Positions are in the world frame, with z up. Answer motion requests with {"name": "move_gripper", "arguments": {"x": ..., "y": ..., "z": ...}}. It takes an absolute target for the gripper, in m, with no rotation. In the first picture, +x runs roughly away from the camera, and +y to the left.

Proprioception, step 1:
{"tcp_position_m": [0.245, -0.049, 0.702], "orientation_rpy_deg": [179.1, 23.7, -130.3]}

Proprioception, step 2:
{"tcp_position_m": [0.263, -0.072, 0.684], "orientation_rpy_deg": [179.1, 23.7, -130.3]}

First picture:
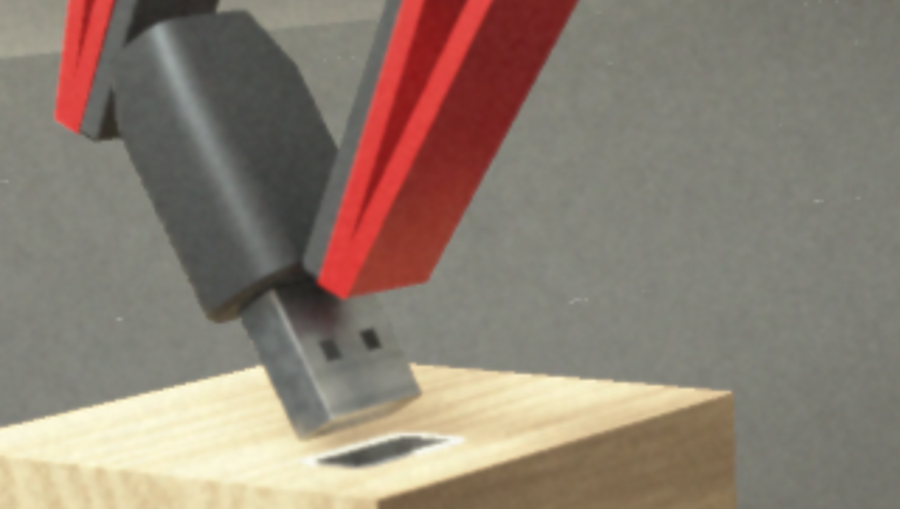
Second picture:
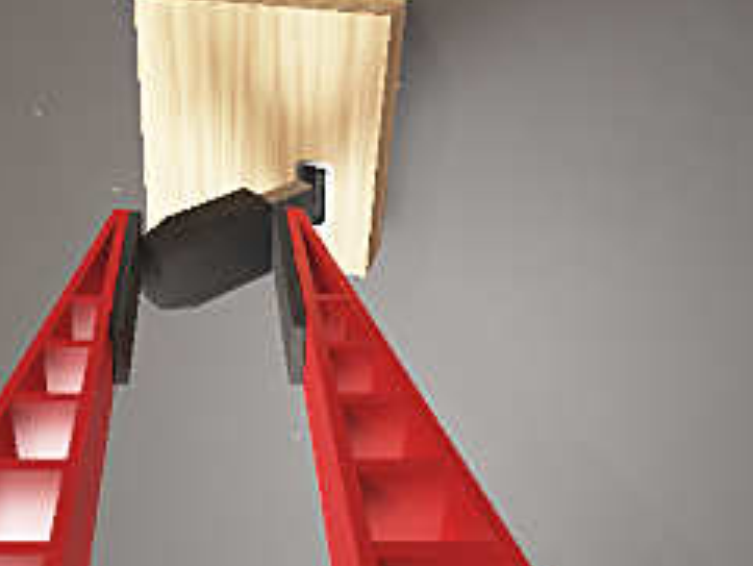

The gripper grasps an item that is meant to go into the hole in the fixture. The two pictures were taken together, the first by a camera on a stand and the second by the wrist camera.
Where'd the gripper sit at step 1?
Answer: [0.245, -0.049, 0.702]

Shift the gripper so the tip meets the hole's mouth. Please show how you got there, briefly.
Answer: Now at [0.263, -0.072, 0.684]
Move by [0.001, -0.002, -0.003]
x: 0.263 + 0.001 = 0.264
y: -0.072 - 0.002 = -0.074
z: 0.684 - 0.003 = 0.681
=> {"name": "move_gripper", "arguments": {"x": 0.264, "y": -0.074, "z": 0.681}}
